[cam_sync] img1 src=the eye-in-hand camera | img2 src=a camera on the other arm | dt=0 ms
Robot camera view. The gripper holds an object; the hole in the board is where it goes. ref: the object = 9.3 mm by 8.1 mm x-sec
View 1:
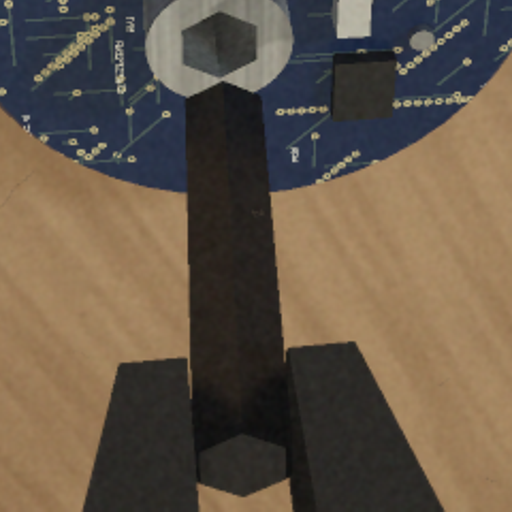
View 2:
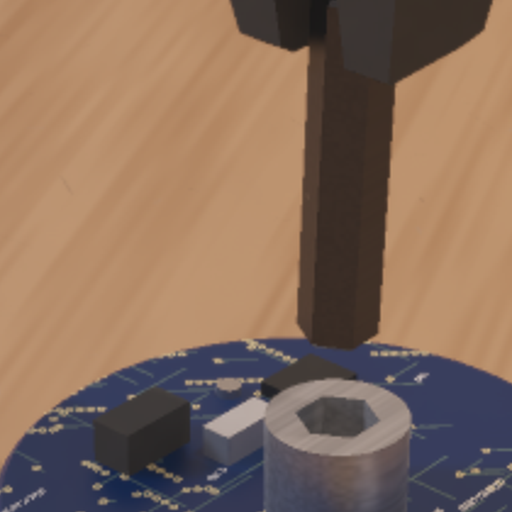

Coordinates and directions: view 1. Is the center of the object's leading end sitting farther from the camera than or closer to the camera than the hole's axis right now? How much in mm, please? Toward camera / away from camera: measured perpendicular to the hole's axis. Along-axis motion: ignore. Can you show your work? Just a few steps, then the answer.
View 1: leading end at (223, 110), hole at (219, 45)
View 2: leading end at (337, 333), hole at (337, 416)
Let g be the gap along the axis, d the offset away from view 1's camera, and s the offset to the right in view 1
s ≈ -0.5 mm
In view 1 it looks 6.8 mm out along the axis: 0.66 g + 0.75 d = 6.8
In view 2 it looks -0.2 mm across the axis (right is positive): 0.56 d - 0.83 s = -0.2
Solving: g = 11.6 mm, d = -1.1 mm
=> 1.1 mm closer

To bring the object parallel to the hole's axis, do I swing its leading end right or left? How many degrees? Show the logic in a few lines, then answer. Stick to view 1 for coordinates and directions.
Leading end at (223, 110)
30 mm back along its center line: (236, 350)
If it were straight, that would be at (253, 352)
The difference has a component of 16.2 px left
At about 11.41 px/mm, that's 16.2 / 11.41 = 1.4 mm
Its back end leans asin(1.4 / 30) = 3° that way, so its leading end points right
=> 3° left

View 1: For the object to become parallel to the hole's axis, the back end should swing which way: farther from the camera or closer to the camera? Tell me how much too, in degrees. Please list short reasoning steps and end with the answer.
If it were straight, the object would be seen about 44° from end-on
It's seen about 43° from end-on
Its back end leans 44 - 43 = 1° closer to the camera, so its leading end points farther from the camera
=> 1° farther

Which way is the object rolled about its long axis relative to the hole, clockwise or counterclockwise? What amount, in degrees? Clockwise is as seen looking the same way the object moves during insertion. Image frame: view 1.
1° counterclockwise
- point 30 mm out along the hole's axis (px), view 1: (246, 255)
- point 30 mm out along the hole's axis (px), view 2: (343, 178)
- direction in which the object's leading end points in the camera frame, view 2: [-0.05, 0.80, 0.60]
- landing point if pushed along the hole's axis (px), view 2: (335, 422)
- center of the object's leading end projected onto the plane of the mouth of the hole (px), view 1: (214, 38)
